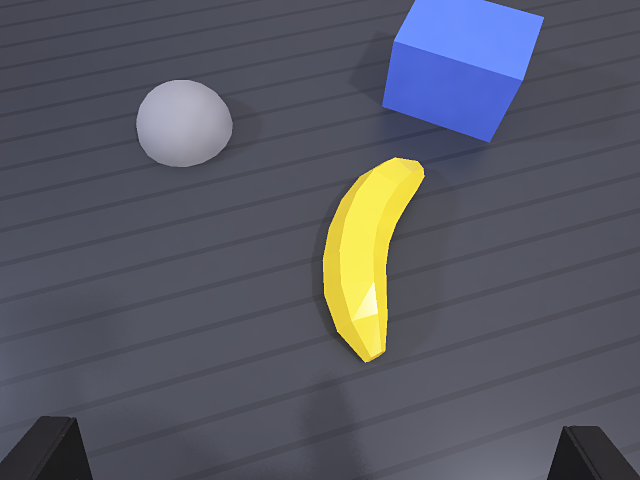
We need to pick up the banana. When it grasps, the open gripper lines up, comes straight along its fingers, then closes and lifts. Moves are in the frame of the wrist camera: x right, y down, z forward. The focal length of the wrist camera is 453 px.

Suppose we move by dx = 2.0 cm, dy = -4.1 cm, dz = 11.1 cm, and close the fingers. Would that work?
Yes

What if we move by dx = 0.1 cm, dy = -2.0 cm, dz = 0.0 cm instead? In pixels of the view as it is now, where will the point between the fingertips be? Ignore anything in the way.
[320, 367]

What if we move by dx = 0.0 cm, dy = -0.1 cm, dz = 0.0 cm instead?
[318, 458]

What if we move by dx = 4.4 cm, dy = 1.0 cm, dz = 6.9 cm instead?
[439, 398]

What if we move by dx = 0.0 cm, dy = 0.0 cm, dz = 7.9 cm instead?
[319, 362]
